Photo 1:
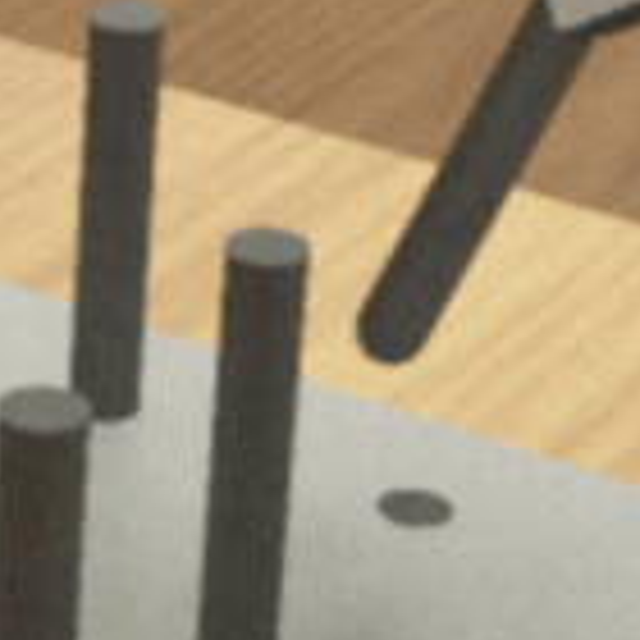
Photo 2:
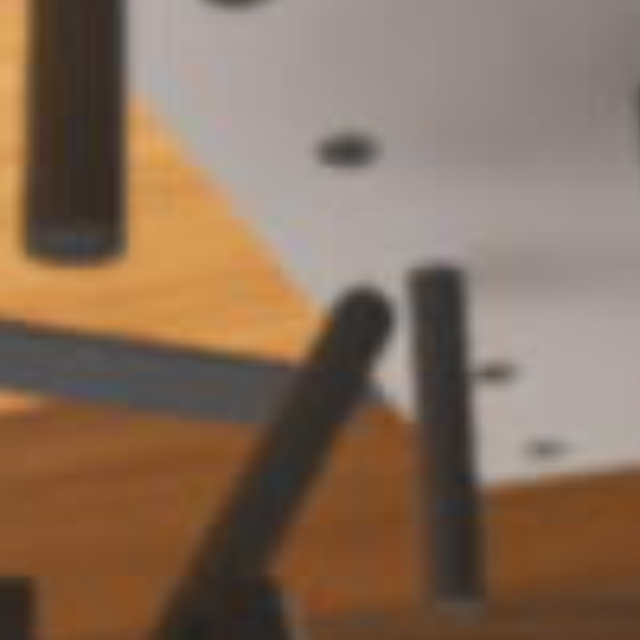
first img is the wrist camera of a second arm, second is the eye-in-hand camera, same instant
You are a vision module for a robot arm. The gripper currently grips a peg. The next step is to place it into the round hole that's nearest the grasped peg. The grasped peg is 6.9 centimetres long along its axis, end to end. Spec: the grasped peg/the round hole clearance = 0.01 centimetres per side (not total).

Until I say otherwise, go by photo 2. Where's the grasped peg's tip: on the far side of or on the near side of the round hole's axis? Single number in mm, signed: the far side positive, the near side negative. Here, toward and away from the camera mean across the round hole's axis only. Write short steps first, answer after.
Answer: Photo 2: tip at (377, 293), round hole at (351, 151)
Photo 1: tip at (373, 361), round hole at (415, 508)
Let g be the gap along the axis, d the offset away from photo 2's camera, and s the offset to the right in photo 2
s ≈ 1.8 mm
In photo 2 it looks 13.5 mm out along the axis: 0.88 g + 0.47 d = 13.5
In photo 1 it looks -4.7 mm across the axis (right is positive): -0.77 d - 0.64 s = -4.7
Solving: g = 12.9 mm, d = 4.6 mm
Answer: +4.6
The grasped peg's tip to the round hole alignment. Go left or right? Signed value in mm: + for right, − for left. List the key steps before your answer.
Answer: Tip at (377, 293), round hole at (351, 151)
Gap along the axis ≈ 12.8 mm
Pushed straight in, it lands at (370, 173)
Its miss has a component of 18.2 px right
Scale that way ≈ 10.32 px/mm
Offset = 18.2 / 10.32 = 1.8 mm
Answer: -1.8
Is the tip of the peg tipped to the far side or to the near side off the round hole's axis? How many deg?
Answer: far side, 8 degrees
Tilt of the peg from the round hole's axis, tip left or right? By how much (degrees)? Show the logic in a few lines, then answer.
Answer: Tip at (377, 293)
30 mm back along its center line: (233, 554)
If it were straight, that would be at (392, 599)
The difference has a component of 156.5 px left
At about 11.17 px/mm, that's 156.5 / 11.17 = 14.0 mm
Its tail end leans asin(14.0 / 30) = 28° that way, so its tip points right
Answer: right, 28 degrees
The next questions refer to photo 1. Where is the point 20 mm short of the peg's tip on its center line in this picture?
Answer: (488, 155)
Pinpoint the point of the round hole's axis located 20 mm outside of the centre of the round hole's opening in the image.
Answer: (436, 300)
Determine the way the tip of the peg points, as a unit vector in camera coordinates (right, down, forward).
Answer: [-0.48, 0.87, 0.12]
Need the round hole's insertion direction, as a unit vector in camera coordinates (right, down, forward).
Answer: [-0.09, 0.90, 0.42]
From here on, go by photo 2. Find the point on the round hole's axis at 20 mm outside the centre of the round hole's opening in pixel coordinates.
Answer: (361, 344)
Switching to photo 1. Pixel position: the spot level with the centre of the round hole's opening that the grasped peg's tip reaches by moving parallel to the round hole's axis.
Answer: (361, 493)
